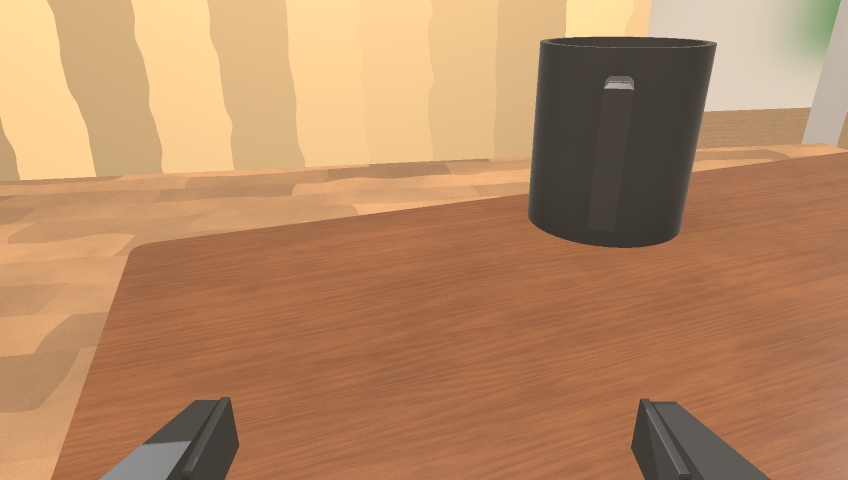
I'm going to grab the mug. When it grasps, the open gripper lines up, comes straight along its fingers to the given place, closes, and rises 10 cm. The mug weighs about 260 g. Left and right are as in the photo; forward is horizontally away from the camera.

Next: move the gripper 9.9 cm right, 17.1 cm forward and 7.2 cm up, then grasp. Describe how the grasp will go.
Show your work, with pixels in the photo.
Open fingertips: (555, 21) and (745, 20)
Their height above the table: 10.9 cm
Way in: clear.
Between the pads: nothing. They close 0.4 cm to the side of it.
Answer: The fingers miss it, and close on air.

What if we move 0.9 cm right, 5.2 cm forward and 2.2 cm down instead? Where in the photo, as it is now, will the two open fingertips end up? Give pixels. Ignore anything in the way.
(325, 358) and (593, 358)

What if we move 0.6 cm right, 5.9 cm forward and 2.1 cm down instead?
(319, 342) and (577, 343)
